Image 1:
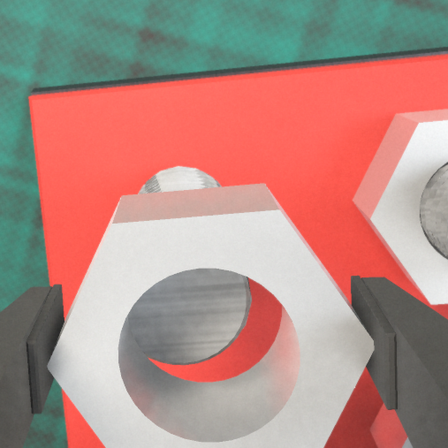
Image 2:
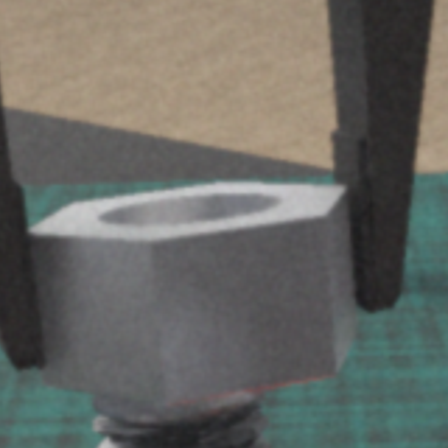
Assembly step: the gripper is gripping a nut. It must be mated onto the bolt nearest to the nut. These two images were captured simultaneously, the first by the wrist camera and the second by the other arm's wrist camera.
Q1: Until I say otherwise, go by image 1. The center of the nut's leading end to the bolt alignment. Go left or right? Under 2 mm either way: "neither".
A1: Left
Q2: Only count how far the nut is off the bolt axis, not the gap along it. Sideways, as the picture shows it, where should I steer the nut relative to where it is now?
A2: Further left
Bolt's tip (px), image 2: (177, 386)
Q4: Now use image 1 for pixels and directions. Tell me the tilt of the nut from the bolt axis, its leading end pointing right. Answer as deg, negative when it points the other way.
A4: -1
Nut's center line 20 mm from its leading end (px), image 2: (190, 211)
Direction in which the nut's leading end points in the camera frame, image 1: [0.09, -0.11, 0.99]
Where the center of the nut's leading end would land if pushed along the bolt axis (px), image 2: (206, 382)
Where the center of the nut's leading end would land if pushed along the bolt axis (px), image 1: (203, 302)
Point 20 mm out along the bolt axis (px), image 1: (176, 342)
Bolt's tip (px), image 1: (178, 298)
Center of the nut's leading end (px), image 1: (203, 308)
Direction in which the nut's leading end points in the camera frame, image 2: [0.10, 0.96, 0.25]
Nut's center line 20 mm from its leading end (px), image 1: (208, 355)
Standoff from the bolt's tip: 3.2 mm
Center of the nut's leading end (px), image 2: (204, 360)
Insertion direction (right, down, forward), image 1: [0.11, -0.11, 0.99]
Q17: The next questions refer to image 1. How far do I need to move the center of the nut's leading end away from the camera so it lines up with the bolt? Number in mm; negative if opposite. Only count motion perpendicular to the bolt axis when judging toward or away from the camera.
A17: -0.5
